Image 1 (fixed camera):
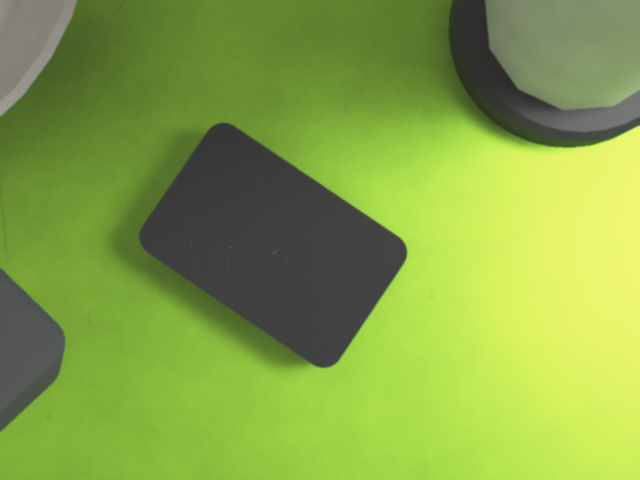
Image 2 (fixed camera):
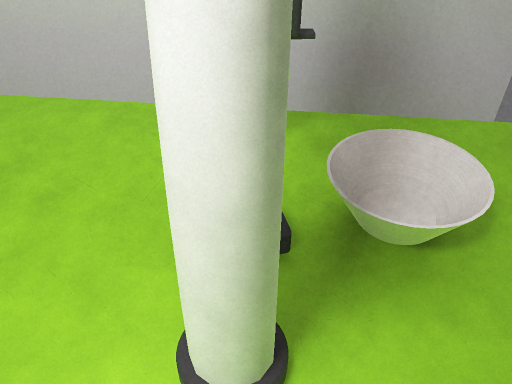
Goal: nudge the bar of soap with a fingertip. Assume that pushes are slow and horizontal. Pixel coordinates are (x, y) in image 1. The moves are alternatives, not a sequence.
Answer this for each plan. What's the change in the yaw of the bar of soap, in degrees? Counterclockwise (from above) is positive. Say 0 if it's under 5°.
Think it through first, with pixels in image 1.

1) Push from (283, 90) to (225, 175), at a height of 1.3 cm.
Center of mass: (274, 246)
Looking along the push, its line passes 2.9 cm right of the center of mass.
Pushing on the right turns it counterclockwise.
Answer: 19

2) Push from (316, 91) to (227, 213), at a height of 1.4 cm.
Center of mass: (274, 246)
Looking along the push, its line passes 2.1 cm right of the center of mass.
Pushing on the right turns it counterclockwise.
Answer: 24

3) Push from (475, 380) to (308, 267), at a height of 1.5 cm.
Center of mass: (274, 246)
The line of the push goes through the center of mass.
That leaves almost no lever to turn it.
Answer: 0
